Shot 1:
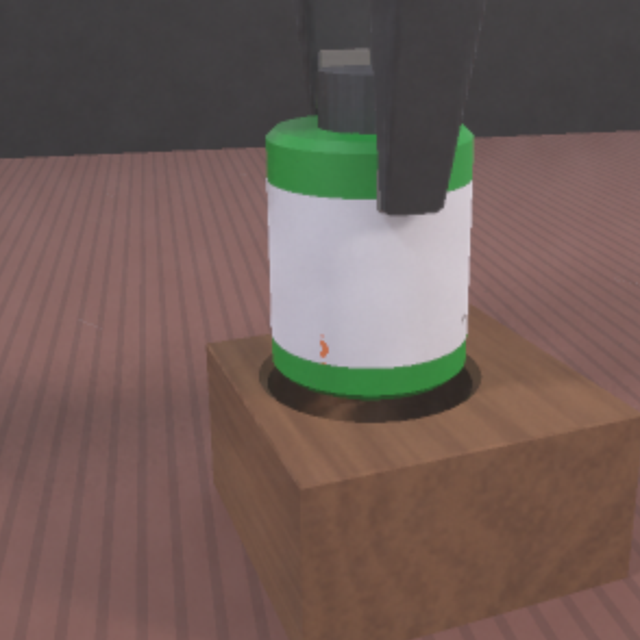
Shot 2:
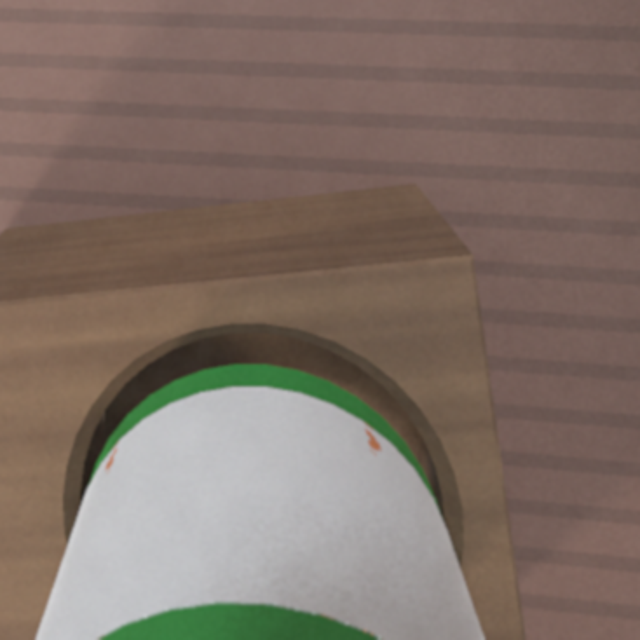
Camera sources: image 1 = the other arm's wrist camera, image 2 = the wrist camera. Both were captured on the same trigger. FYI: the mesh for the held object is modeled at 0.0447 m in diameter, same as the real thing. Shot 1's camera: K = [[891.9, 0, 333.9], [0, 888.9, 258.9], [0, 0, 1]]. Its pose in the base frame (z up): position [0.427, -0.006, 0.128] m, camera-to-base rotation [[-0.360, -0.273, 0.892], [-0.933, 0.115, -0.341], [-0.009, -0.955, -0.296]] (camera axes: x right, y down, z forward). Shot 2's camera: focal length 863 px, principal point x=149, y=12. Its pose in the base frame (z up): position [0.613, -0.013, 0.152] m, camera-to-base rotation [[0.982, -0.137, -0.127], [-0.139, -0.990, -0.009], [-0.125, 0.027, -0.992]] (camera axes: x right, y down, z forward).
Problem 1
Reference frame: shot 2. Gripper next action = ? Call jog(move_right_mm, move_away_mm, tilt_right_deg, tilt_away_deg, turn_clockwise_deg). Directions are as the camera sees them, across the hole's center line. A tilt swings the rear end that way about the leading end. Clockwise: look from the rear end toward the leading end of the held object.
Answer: jog(-0.2, 0.2, 0, 0, 0)
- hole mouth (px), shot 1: x=369, y=370
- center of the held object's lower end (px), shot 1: x=368, y=361
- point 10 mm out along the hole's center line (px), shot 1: x=369, y=331
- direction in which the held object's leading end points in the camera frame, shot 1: [0.01, 0.95, 0.30]
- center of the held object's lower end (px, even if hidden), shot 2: x=259, y=530
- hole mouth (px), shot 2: x=257, y=520
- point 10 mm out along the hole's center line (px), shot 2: x=257, y=571
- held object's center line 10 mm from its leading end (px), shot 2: x=259, y=584
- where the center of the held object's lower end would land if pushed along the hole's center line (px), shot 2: x=259, y=519
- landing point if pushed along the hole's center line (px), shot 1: x=368, y=370
